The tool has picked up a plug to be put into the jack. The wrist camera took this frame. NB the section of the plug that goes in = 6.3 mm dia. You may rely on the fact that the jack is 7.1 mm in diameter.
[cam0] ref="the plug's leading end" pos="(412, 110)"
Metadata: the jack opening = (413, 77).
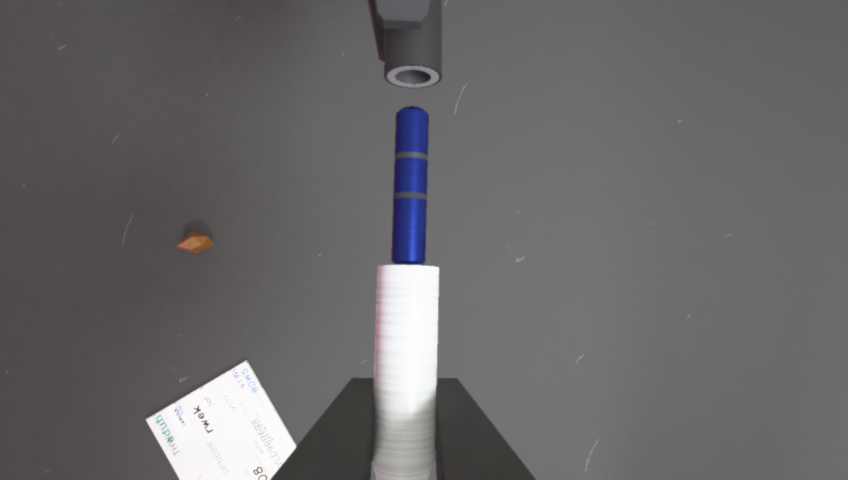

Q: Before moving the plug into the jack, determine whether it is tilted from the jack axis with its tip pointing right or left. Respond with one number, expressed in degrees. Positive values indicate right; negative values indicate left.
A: 0.9
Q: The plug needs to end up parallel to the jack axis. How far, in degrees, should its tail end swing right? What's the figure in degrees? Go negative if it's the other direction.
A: 0.9
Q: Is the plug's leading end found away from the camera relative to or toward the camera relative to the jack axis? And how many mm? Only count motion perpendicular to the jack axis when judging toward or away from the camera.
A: Toward, 2 mm
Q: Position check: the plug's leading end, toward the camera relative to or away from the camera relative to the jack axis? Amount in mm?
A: Toward, 2 mm
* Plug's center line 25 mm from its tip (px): (409, 240)
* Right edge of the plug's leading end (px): (424, 110)
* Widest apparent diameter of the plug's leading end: 23 px
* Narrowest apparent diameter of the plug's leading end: 8 px
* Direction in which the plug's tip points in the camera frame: [0.02, -0.99, 0.10]
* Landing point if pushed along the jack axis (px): (412, 72)
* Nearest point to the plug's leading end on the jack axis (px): (412, 114)
